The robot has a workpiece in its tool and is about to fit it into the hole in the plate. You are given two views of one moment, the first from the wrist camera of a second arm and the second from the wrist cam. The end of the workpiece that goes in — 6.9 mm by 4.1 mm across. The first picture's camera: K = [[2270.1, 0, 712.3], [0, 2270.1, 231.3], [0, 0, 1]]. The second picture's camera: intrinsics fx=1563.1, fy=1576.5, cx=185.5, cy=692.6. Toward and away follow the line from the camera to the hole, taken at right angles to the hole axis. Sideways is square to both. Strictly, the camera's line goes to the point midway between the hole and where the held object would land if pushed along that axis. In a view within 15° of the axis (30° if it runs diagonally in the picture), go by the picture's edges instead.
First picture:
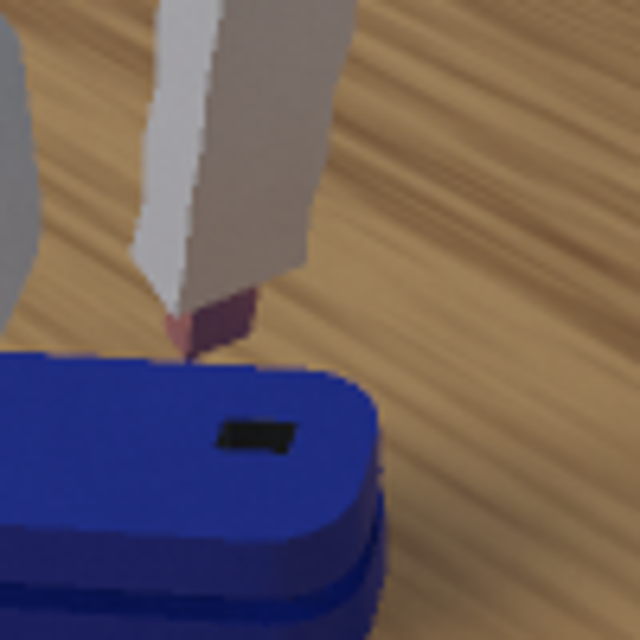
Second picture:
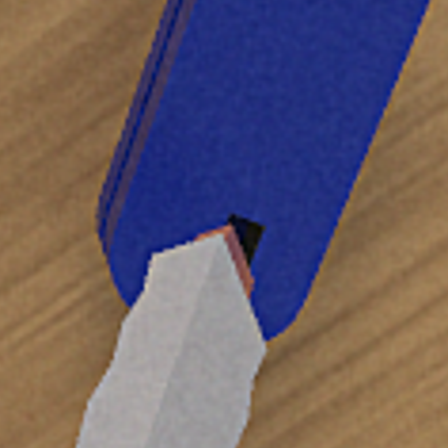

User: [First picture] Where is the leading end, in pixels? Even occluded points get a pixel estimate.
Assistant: (207, 333)
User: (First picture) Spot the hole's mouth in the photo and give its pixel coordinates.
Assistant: (256, 435)
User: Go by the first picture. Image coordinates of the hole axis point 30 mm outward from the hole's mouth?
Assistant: (226, 189)
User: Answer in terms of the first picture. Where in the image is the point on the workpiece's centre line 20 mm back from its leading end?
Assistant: (228, 199)
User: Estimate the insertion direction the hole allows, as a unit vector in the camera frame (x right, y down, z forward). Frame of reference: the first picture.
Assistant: [-0.03, 0.81, 0.59]
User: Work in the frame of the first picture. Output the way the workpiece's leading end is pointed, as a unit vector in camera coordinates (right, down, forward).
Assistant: [-0.26, 0.62, 0.74]
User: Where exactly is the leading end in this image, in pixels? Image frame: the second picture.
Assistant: (226, 257)
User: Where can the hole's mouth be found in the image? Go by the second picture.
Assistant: (236, 249)
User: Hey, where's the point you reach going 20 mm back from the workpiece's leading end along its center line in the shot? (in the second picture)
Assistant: (197, 340)
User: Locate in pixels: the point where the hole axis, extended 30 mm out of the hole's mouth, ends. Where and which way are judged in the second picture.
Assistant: (282, 324)
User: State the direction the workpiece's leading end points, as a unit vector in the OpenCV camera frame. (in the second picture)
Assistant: [0.16, -0.62, 0.76]
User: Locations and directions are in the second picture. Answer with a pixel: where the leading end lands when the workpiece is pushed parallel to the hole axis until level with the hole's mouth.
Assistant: (204, 219)
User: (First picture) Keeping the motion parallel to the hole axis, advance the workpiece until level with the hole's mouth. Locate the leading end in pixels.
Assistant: (225, 468)
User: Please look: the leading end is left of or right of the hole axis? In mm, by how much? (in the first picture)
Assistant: 3 mm left
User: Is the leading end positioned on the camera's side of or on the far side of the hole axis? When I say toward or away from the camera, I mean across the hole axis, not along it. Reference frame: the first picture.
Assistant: Camera's side
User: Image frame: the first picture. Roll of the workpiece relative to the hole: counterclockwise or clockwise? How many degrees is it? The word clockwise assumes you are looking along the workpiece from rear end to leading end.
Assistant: 43° counterclockwise
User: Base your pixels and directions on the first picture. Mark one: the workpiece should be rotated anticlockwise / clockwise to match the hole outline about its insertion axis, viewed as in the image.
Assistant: clockwise
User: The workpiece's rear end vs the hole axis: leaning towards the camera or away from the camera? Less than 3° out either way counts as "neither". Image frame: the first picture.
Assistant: Towards
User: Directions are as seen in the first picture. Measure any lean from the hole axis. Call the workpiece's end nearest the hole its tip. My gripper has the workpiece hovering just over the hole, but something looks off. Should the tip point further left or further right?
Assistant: Further right.
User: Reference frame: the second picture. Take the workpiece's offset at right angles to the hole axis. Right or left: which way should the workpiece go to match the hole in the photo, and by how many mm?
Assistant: Right, 2 mm
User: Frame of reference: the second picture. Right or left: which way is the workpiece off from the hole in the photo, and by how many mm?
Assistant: Left, 2 mm
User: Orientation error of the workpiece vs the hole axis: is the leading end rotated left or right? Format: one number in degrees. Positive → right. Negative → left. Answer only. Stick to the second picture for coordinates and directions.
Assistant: 19
